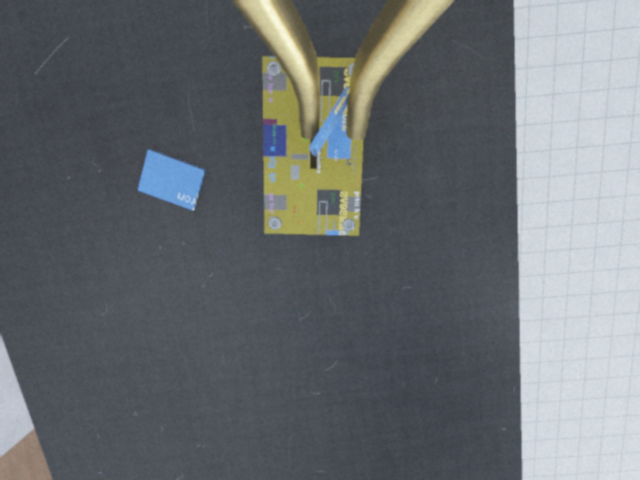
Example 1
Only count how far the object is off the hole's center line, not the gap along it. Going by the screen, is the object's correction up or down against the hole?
The correction is down on the screen.
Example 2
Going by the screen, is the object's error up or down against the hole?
The error is up on the screen.
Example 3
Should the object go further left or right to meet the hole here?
left
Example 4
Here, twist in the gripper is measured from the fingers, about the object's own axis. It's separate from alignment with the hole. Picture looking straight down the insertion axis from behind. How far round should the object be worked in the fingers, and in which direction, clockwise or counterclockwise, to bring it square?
32° counterclockwise
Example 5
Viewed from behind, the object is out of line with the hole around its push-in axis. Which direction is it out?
Clockwise
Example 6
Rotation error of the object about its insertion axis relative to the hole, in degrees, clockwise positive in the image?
+32
